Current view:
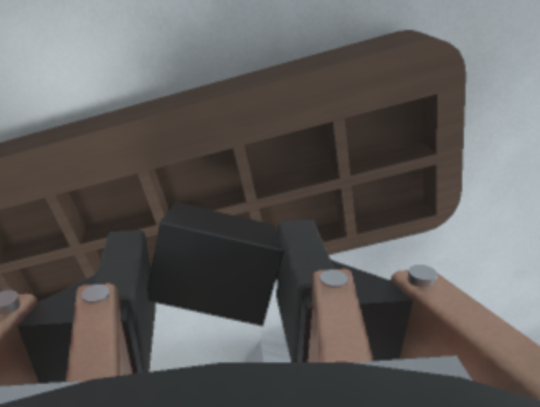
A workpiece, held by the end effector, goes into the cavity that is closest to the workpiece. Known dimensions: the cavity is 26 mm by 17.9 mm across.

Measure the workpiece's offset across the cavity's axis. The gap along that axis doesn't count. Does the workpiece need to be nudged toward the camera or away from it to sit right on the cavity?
Toward it

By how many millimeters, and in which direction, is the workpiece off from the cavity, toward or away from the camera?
3.0 mm away from the camera

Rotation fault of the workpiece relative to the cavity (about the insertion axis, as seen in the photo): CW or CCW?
CW

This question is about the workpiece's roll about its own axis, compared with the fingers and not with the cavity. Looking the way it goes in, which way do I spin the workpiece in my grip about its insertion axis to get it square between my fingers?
Counterclockwise

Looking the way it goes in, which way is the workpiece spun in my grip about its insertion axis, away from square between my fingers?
Clockwise

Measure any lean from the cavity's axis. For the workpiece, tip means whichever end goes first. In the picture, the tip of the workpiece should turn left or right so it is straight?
left

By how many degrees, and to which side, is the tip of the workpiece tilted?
4° to the right

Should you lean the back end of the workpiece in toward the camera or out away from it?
away

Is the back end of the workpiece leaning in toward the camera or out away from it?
toward

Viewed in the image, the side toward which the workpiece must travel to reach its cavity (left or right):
Left

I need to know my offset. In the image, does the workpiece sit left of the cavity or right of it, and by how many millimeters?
Right of it, 4.6 mm

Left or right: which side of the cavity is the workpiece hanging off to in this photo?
right
